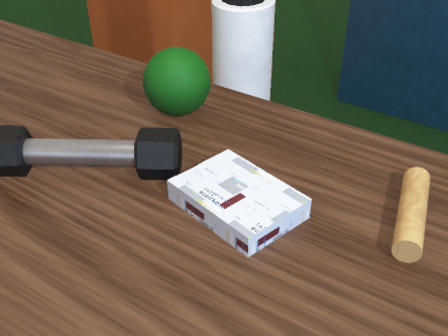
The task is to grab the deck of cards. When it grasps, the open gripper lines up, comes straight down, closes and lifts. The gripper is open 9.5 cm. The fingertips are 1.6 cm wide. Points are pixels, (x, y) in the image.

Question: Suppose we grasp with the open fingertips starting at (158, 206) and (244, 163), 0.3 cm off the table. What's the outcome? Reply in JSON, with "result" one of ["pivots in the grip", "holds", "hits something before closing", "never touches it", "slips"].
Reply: {"result": "holds"}
